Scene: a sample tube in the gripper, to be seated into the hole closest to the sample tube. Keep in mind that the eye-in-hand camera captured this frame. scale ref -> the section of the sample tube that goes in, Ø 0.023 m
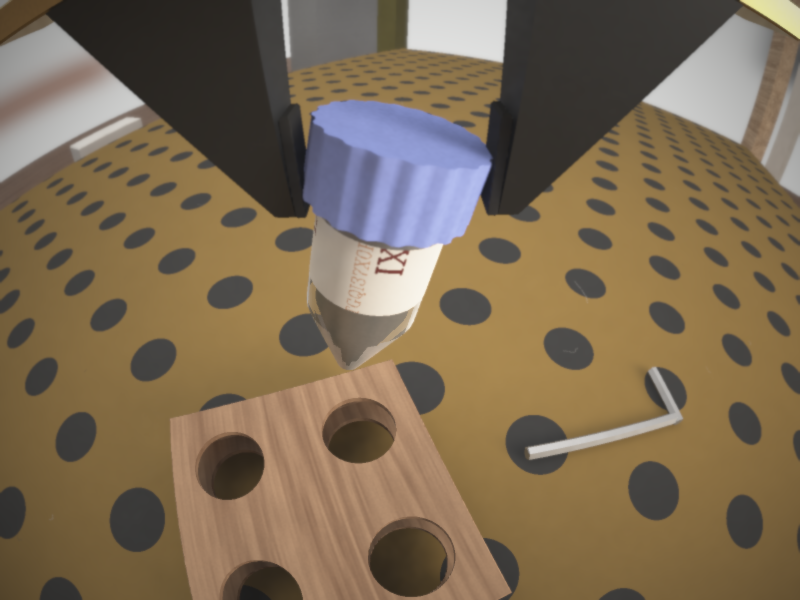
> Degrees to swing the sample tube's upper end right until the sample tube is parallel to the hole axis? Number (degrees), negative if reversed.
-11.8
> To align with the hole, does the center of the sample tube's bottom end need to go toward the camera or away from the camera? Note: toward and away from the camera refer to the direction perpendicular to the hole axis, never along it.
toward
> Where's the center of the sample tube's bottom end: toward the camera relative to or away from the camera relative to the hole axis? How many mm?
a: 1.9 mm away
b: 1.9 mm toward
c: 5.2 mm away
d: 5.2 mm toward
a
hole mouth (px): (358, 429)
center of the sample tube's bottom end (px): (348, 360)
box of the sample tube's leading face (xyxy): [336, 351, 359, 370]
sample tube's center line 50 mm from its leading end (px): (393, 171)
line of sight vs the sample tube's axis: 37.8 deg
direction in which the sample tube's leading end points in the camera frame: [-0.23, 0.71, 0.66]
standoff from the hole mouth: 33.6 mm
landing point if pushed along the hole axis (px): (356, 424)
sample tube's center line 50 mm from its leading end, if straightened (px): (329, 168)
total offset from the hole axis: 2.0 mm
